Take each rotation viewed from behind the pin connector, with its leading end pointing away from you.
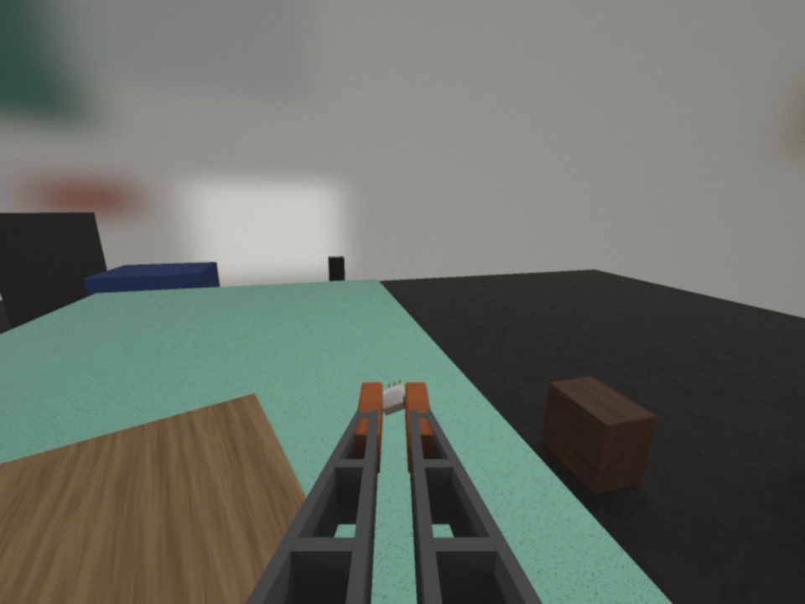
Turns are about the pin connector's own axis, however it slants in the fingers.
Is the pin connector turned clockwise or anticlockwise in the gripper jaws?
Anticlockwise
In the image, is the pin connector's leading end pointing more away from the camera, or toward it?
Away
